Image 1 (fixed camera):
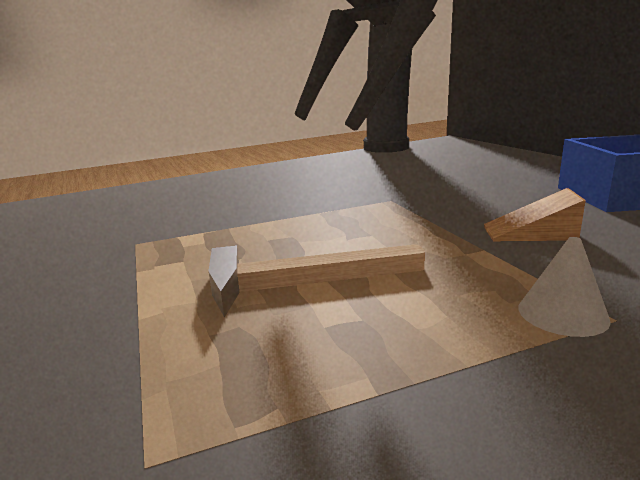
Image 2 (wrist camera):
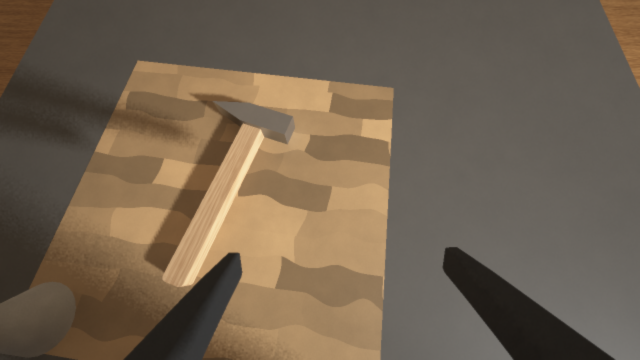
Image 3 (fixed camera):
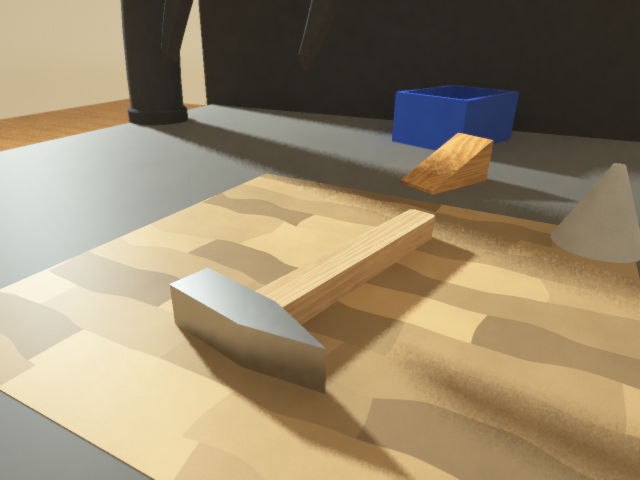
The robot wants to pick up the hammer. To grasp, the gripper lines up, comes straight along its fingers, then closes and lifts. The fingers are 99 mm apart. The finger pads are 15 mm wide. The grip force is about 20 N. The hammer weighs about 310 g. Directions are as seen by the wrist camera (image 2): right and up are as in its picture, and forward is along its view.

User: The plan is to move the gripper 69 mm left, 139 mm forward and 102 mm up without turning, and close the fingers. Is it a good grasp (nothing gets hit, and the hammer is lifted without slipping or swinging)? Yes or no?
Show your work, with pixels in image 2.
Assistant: Open fingertips: [218, 122] and [311, 119]
Their height above the table: 16 mm
Way in: clear.
The fingers overlap it by 13 mm from their tips.
Width at the pads: 57 mm
Once gripped, the pads press on it about 15° from head-on.
Weight: about 310 g
Center of mass: [256, 129]
The pads can hold that.
Answer: Yes

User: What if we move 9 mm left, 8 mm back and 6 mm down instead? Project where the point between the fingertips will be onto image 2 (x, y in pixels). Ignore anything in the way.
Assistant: [324, 280]

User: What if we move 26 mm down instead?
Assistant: [342, 314]
